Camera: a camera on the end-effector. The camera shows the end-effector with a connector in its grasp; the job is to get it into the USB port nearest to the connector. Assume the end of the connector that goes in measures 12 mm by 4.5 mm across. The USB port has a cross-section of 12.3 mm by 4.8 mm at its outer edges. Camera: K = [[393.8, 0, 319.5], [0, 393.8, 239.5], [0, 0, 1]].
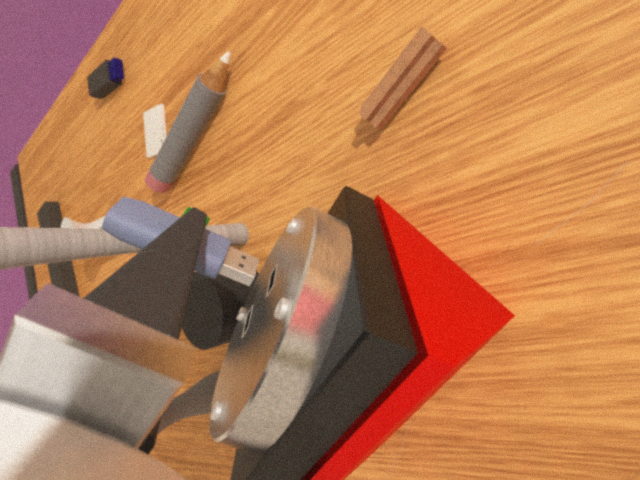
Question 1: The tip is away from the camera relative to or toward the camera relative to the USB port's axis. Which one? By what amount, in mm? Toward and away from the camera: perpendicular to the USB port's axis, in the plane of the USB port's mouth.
0 mm
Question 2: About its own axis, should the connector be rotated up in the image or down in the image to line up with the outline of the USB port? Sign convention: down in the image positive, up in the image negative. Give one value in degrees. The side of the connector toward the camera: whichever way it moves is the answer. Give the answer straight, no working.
0.0
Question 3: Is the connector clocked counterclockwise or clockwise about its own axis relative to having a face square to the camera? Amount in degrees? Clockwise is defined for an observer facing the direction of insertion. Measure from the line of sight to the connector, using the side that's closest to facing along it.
35.3° clockwise
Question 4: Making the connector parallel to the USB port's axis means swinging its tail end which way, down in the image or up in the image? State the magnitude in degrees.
0.1° up
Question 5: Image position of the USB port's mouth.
(272, 279)
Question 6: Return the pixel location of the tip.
(254, 272)
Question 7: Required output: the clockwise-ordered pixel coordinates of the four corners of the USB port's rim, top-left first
(276, 265), (273, 285), (267, 294), (271, 274)
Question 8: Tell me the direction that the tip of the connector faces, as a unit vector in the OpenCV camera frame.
[0.88, 0.41, 0.24]
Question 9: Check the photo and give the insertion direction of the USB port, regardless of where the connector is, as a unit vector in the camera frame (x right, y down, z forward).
[0.88, 0.41, 0.24]
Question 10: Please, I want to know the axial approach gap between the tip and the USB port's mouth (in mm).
7
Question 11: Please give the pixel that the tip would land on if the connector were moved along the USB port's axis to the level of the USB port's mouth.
(272, 279)
